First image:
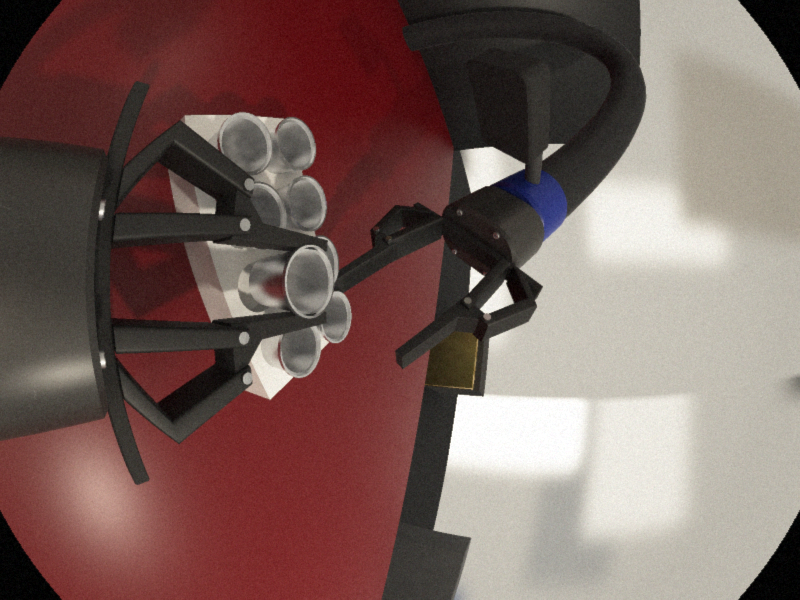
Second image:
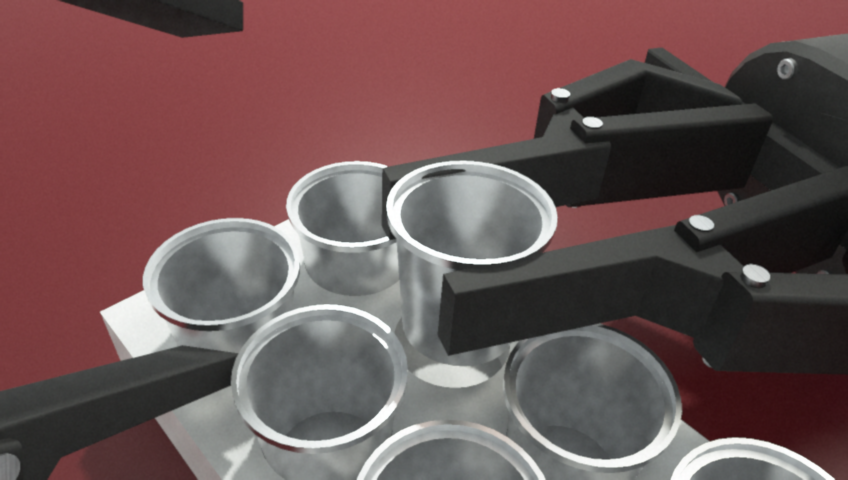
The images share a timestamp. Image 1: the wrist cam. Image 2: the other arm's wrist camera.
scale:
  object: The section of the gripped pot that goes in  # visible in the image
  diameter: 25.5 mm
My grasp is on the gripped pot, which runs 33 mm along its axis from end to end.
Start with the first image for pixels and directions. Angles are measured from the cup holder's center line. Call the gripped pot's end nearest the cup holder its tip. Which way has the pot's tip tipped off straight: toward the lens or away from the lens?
Away from the lens, by 2°.
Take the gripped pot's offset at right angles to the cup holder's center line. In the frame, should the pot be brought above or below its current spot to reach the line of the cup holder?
Below
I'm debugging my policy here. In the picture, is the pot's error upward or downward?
Upward
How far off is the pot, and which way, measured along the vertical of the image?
3 mm toward the top
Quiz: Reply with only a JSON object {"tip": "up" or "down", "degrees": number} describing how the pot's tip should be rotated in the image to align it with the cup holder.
{"tip": "down", "degrees": 2}
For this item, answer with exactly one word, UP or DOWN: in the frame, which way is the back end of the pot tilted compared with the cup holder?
DOWN
